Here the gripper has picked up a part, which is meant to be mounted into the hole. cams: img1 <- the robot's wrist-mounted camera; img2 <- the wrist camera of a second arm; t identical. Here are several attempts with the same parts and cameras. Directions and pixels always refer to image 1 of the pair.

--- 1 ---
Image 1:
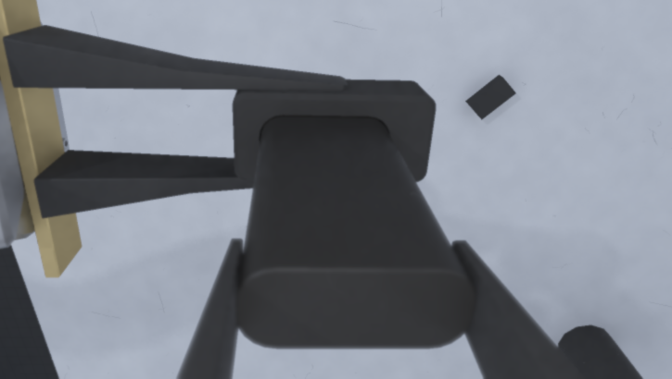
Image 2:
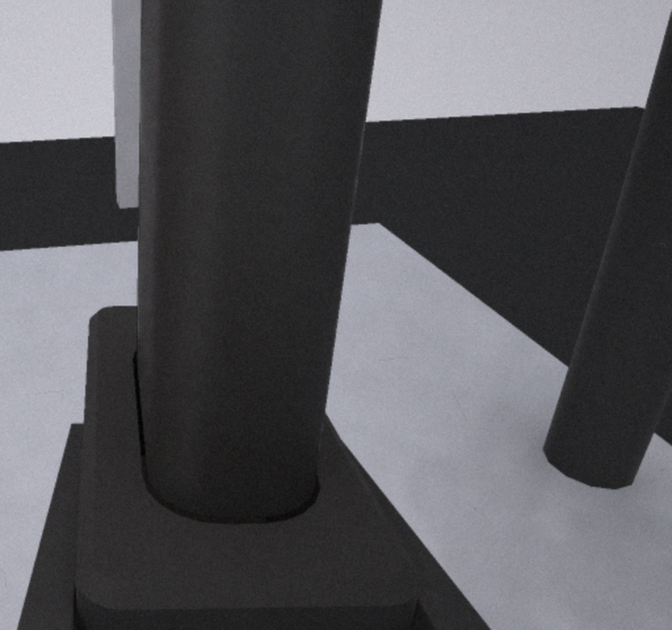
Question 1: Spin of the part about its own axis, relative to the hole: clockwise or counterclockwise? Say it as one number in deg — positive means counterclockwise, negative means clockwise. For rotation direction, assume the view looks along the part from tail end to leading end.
0

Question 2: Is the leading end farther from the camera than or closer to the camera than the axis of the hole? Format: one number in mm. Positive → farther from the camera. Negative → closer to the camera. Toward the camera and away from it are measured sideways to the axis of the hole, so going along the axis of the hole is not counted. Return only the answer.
0
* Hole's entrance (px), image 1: [324, 142]
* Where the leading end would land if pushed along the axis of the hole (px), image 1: [324, 142]
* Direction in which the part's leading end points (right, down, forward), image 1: [-0.02, -0.39, 0.92]

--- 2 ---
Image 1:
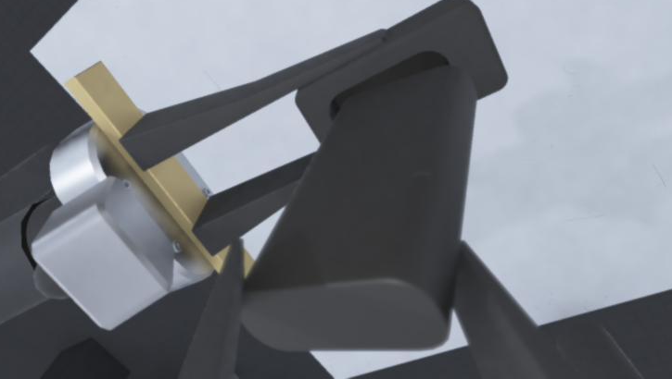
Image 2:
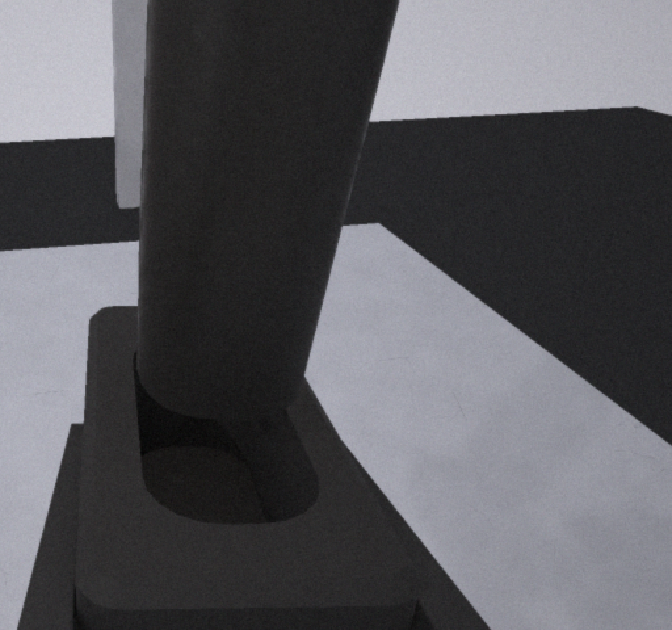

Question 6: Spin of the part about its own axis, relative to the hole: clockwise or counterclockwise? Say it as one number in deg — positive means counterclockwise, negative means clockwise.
-3

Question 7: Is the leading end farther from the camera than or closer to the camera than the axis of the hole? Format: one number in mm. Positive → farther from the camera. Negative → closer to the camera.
-2
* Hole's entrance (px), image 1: [390, 97]
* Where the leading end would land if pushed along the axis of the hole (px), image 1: [402, 90]
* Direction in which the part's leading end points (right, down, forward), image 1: [0.34, -0.56, 0.75]

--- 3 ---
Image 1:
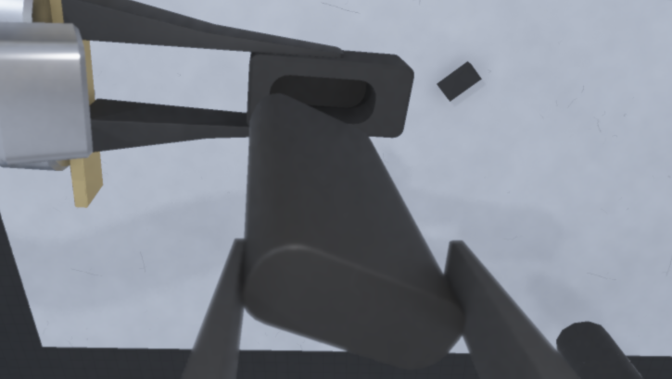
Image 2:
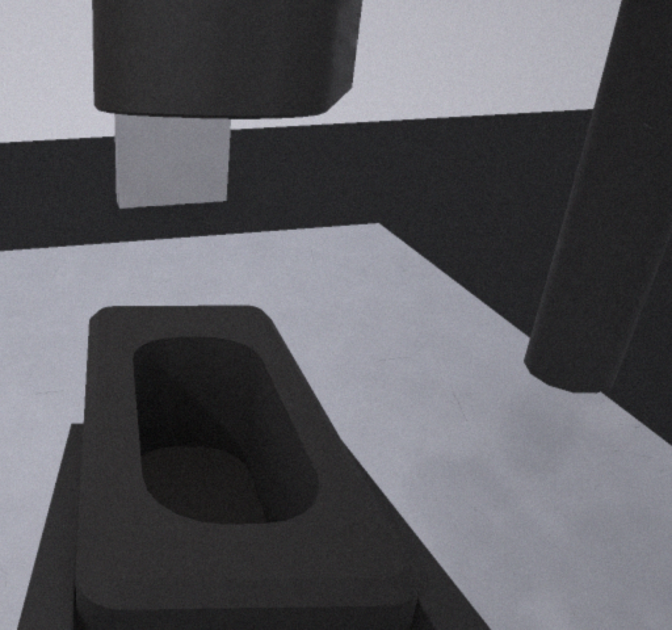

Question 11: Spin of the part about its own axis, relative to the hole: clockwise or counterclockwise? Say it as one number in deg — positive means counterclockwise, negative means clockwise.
-22

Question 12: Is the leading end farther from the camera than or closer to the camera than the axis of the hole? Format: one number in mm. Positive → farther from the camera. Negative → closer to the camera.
-3
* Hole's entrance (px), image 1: [322, 100]
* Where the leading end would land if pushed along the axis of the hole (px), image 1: [304, 98]
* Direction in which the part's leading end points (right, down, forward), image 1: [-0.08, -0.43, 0.90]

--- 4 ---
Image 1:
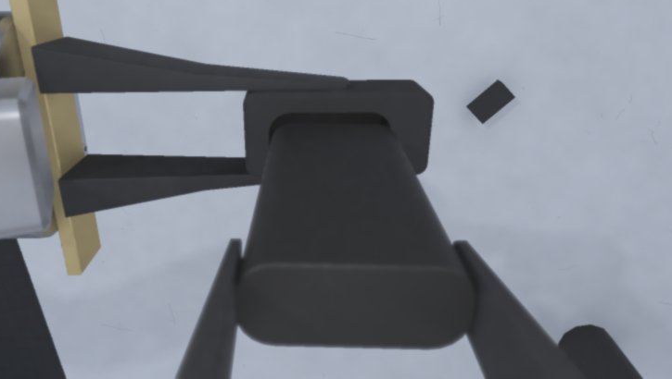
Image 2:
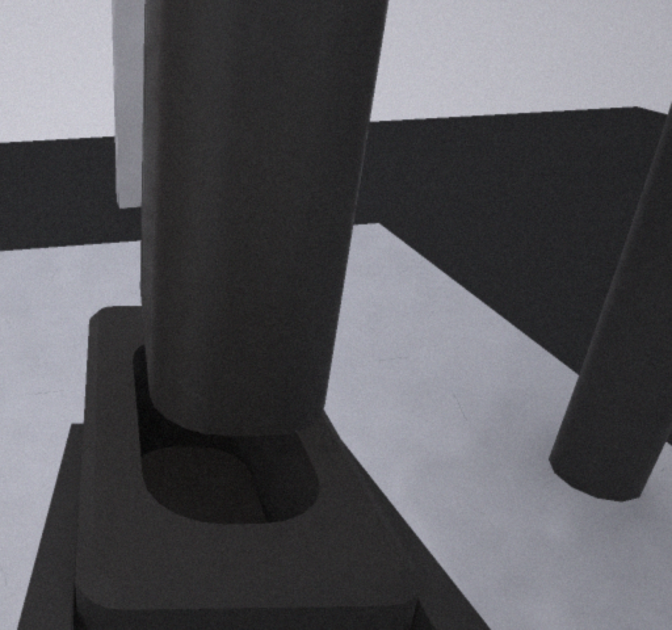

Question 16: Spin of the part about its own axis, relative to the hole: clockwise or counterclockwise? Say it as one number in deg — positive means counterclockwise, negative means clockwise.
-1

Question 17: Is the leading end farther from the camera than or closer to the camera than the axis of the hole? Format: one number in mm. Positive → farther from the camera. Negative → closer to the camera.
0
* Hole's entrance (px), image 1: [330, 138]
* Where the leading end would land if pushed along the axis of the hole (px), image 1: [331, 139]
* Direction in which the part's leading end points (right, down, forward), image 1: [0.02, -0.36, 0.93]
